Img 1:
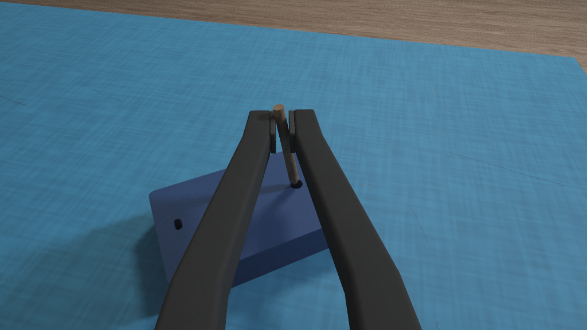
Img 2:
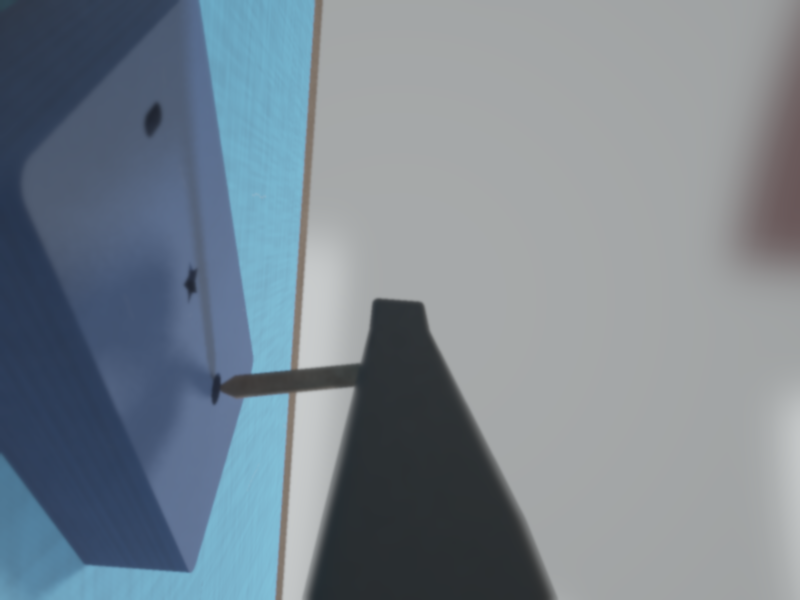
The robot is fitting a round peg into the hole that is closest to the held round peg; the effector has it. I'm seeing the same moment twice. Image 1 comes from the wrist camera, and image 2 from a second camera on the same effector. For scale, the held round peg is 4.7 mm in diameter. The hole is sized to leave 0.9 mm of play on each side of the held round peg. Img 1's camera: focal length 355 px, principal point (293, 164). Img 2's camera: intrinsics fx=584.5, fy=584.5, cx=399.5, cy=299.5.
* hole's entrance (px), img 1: (296, 183)
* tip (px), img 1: (294, 183)
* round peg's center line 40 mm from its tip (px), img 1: (279, 114)
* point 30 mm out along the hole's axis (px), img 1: (296, 137)
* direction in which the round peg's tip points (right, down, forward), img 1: [0.16, 0.76, 0.64]
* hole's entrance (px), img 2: (216, 388)
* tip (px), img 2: (221, 388)
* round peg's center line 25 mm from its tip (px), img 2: (346, 375)
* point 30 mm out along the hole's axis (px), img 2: (365, 400)
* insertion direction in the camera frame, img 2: [-1.00, -0.08, -0.02]
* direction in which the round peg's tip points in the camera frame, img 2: [-0.99, 0.09, -0.04]
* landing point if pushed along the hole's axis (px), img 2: (215, 387)
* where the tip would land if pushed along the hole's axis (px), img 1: (294, 185)
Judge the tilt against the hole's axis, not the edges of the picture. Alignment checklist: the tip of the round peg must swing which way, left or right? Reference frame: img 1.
left
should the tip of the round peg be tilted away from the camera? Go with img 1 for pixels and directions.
yes
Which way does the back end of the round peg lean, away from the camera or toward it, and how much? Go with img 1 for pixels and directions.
Away from the camera, 4 degrees.
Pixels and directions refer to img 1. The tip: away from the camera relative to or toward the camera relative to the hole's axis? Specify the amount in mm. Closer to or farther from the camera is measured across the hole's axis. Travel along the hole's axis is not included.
toward, 0.7 mm
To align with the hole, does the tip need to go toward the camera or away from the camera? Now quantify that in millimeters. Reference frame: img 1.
away, 0.7 mm
